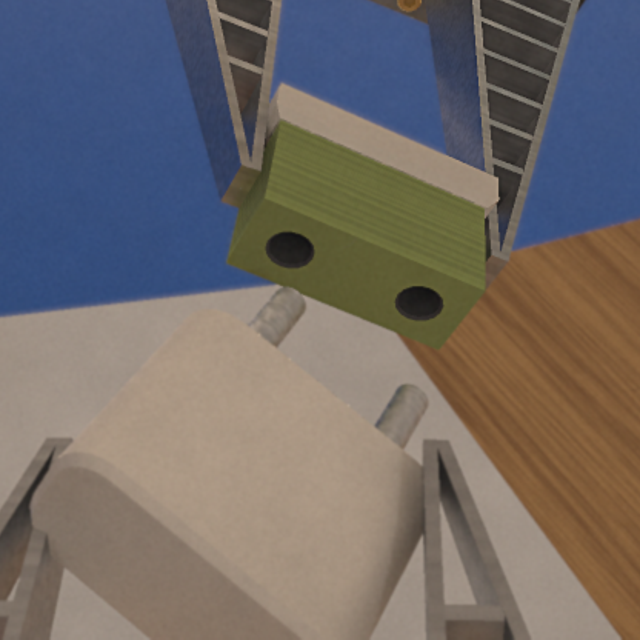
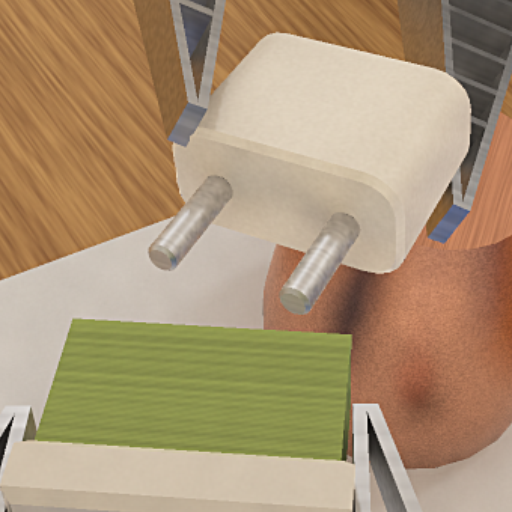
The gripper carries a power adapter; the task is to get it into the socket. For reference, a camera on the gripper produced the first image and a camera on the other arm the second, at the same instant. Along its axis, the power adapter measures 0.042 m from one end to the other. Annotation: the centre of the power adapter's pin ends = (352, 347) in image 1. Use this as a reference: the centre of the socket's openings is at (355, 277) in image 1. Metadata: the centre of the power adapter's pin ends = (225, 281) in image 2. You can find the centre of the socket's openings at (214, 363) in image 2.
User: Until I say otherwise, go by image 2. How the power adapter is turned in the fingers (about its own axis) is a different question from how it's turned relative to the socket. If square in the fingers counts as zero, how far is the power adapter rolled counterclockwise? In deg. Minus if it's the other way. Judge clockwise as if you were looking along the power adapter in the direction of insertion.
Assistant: -31
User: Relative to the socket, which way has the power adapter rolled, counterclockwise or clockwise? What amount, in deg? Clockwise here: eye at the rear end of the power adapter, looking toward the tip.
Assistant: 2° clockwise
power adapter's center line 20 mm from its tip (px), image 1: (279, 452)
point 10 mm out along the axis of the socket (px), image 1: (349, 332)
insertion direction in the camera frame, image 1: [0.08, -0.57, 0.82]
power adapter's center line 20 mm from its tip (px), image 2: (297, 184)
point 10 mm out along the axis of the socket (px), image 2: (226, 298)
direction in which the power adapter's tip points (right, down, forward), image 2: [-0.43, 0.53, -0.73]
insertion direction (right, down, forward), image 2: [-0.08, 0.60, -0.79]
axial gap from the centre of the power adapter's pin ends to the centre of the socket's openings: 12 mm
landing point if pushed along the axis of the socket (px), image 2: (209, 361)
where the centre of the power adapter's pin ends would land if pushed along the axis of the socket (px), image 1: (359, 277)
